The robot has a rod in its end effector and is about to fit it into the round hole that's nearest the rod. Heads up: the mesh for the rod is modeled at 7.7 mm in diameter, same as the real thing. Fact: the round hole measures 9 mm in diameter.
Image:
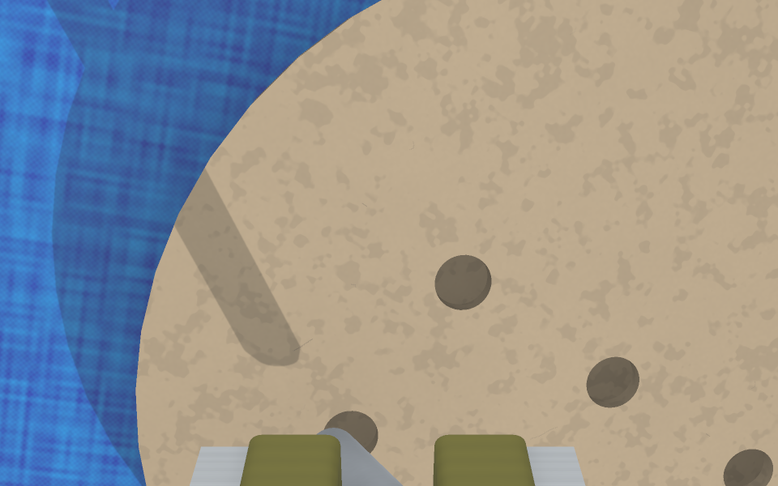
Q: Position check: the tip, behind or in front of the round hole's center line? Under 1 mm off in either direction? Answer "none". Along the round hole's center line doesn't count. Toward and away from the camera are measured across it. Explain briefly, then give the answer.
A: Tip at (331, 452), round hole at (350, 436)
Gap along the axis ≈ 8.0 mm
Pushed straight in, it lands at (330, 428)
Its miss has a component of 10.5 px toward the viewer
Scale that way ≈ 5.66 px/mm
Offset = 10.5 / 5.66 = 1.9 mm
So: In front
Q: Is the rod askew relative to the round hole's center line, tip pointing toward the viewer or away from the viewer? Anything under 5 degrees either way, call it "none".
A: Away
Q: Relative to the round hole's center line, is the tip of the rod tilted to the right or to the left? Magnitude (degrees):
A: Left, 8 degrees
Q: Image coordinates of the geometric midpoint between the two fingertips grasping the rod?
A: (387, 480)
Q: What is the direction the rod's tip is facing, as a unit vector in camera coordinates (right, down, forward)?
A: [-0.21, 0.07, 0.97]
